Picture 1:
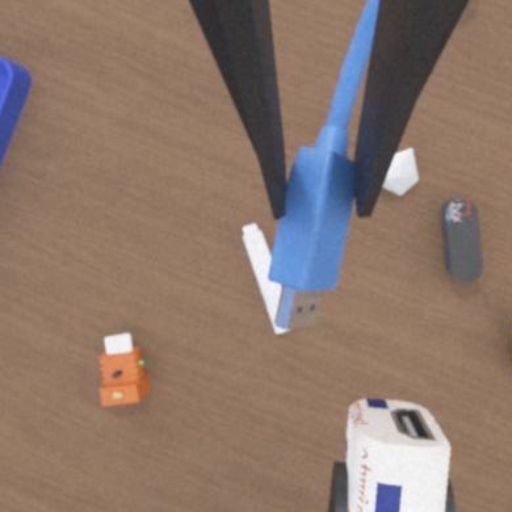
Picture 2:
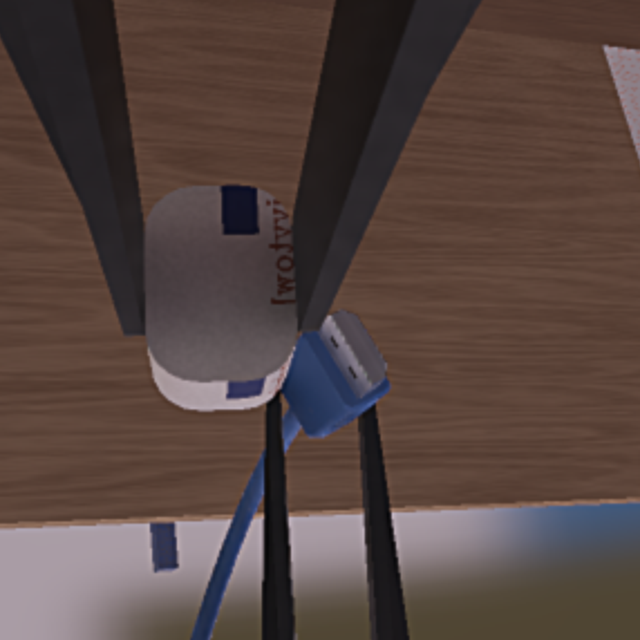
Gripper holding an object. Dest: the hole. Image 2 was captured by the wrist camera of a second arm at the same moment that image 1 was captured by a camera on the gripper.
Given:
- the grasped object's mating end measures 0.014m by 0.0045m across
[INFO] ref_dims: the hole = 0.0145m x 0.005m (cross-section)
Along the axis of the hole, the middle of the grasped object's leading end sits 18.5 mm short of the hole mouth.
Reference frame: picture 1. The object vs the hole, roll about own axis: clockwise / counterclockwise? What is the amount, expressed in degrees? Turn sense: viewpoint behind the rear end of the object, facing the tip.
28 degrees clockwise
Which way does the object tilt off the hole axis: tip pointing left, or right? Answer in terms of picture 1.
Left
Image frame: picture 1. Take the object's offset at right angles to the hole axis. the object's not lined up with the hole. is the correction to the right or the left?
to the right
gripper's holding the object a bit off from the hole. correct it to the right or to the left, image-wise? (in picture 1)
to the right
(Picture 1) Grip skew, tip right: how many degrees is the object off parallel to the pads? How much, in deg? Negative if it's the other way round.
-14
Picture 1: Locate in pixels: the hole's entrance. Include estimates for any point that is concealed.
[410, 422]
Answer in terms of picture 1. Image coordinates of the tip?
[293, 324]
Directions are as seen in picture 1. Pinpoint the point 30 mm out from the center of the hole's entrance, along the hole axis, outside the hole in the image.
[422, 285]
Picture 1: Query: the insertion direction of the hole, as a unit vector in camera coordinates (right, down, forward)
[-0.09, 1.00, -0.01]
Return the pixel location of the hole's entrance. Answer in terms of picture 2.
[198, 326]
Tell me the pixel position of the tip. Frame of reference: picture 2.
[361, 344]
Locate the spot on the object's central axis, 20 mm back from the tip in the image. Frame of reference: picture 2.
[331, 376]
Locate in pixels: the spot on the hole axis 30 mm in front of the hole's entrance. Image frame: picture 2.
[199, 380]
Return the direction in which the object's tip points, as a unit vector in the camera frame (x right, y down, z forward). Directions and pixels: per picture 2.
[0.11, -0.30, -0.95]
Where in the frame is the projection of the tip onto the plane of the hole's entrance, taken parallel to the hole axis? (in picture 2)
[382, 306]
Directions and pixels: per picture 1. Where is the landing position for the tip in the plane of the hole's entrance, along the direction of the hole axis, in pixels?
[285, 407]
